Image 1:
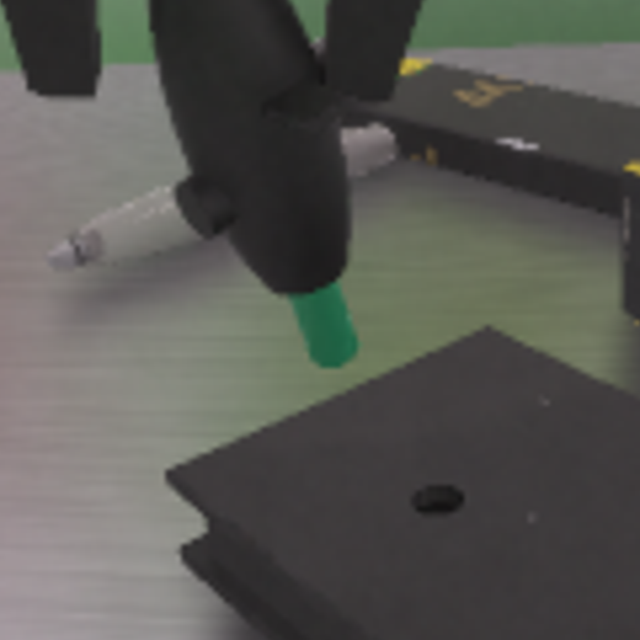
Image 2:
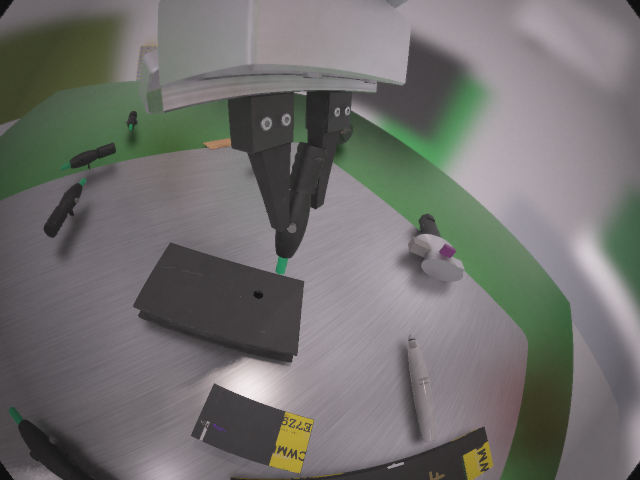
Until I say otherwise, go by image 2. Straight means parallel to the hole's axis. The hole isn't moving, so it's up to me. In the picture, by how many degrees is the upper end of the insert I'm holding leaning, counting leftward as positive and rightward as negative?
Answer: 4°
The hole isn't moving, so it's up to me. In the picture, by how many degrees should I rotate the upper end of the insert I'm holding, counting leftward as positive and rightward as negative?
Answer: -4°
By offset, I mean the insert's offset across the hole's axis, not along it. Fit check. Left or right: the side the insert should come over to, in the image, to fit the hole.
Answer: Left
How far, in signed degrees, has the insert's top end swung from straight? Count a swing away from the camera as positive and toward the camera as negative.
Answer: +15°
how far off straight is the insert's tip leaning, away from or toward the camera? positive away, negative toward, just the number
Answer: -15°
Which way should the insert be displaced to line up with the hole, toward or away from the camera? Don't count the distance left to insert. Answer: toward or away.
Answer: toward
